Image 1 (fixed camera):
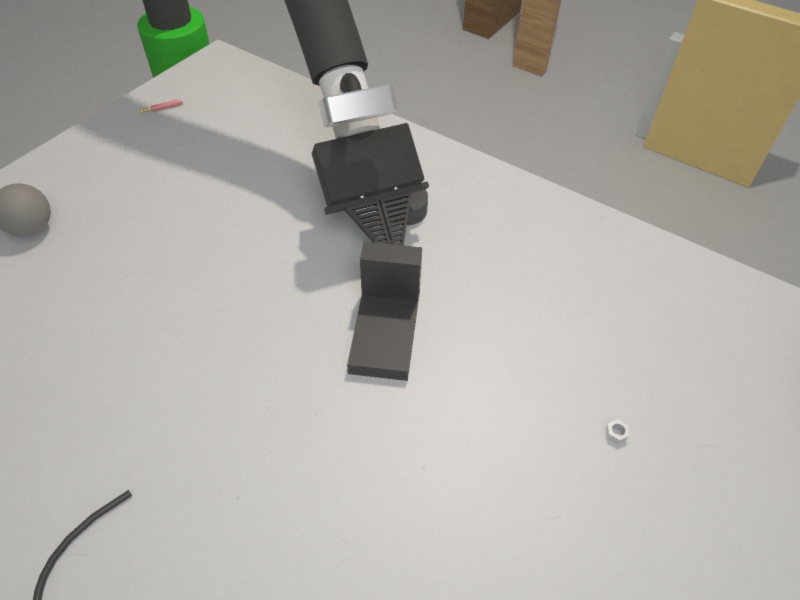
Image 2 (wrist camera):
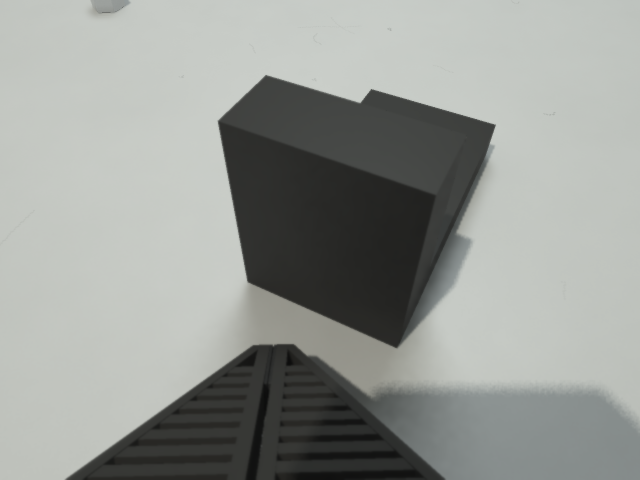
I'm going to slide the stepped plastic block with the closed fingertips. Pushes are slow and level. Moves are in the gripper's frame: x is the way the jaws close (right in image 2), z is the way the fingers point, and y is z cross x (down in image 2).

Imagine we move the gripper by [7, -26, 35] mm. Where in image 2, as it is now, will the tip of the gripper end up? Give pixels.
[300, 230]

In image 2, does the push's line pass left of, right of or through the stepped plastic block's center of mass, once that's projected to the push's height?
Left of it

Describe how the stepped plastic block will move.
It slides, and turns clockwise by about 15° (seen from above).

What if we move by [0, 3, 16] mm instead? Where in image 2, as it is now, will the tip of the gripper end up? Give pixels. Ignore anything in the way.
[278, 341]

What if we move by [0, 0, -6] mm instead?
[272, 368]
